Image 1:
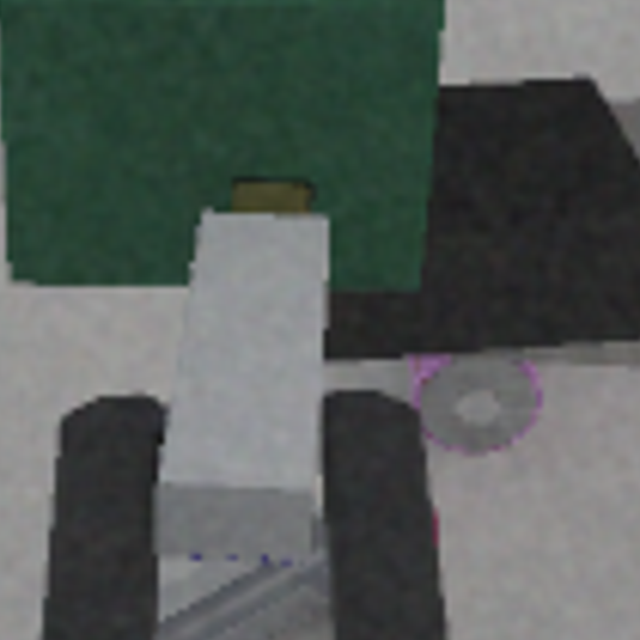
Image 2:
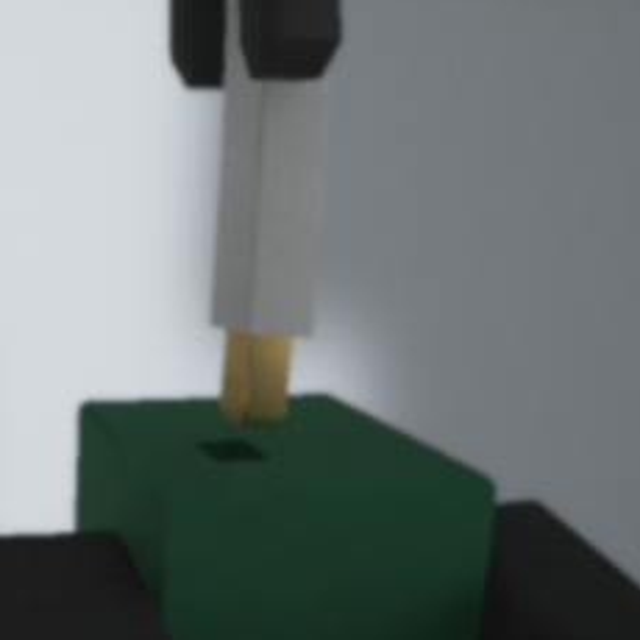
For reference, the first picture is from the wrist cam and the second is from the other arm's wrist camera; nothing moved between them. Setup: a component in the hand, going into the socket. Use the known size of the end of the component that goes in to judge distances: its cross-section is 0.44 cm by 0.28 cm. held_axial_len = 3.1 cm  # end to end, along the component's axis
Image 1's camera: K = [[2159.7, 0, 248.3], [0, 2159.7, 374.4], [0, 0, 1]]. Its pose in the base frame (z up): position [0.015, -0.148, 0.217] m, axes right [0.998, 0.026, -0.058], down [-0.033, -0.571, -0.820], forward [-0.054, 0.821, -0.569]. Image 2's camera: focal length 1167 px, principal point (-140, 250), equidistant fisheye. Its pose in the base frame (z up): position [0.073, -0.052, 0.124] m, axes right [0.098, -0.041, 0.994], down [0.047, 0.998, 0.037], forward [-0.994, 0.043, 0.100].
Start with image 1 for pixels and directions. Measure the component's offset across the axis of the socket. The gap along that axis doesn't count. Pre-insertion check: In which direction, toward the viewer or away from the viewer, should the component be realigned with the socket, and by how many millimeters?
Away from the viewer, 1 mm
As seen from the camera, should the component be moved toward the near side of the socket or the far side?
far
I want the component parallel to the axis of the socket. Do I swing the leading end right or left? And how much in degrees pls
left, 4°
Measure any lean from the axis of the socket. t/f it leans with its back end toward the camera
true
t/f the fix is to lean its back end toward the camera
false
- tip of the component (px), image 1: (270, 200)
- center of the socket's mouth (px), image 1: (271, 204)
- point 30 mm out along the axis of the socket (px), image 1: (285, 550)
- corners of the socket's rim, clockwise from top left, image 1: (230, 179), (314, 180), (312, 228), (229, 227)
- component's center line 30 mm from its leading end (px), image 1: (235, 510)
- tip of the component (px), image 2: (250, 424)
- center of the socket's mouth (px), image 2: (230, 449)
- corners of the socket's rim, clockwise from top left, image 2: (192, 441), (243, 438), (270, 458), (216, 461)
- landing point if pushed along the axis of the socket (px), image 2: (248, 448)
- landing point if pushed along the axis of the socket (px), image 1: (269, 186)
